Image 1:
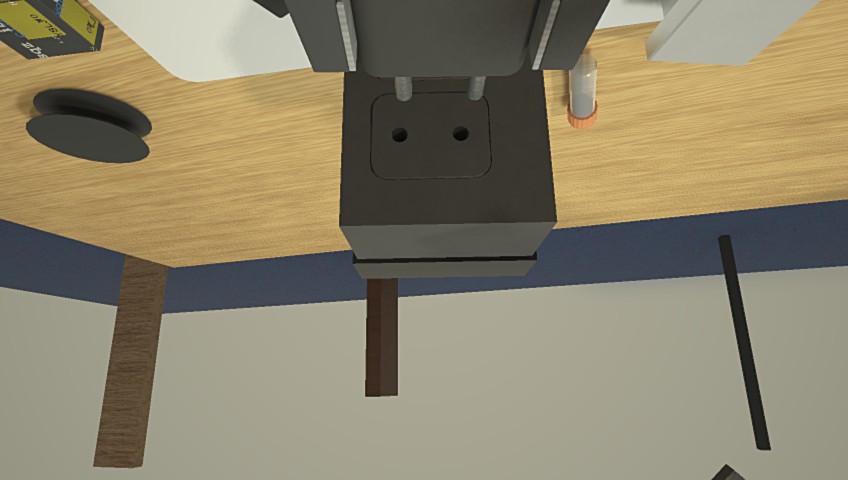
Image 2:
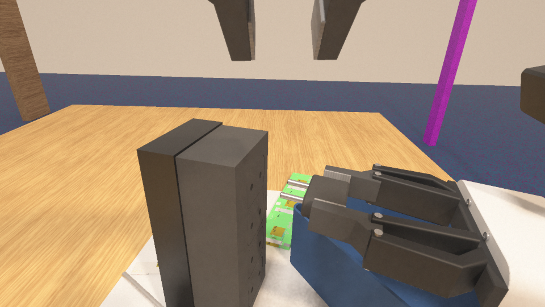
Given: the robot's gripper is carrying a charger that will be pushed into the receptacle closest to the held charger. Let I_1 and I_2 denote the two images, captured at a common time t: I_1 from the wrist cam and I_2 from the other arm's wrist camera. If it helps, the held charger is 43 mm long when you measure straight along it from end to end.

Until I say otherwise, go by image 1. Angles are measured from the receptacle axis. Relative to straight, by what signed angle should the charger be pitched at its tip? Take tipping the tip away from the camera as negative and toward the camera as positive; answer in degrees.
-4°
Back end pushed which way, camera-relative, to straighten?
Toward the camera.
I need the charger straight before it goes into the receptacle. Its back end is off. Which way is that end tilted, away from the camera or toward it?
Away from the camera.
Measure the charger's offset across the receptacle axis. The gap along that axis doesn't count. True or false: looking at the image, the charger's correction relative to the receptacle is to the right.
False
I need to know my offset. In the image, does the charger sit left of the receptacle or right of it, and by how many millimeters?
Right of it, 2 mm
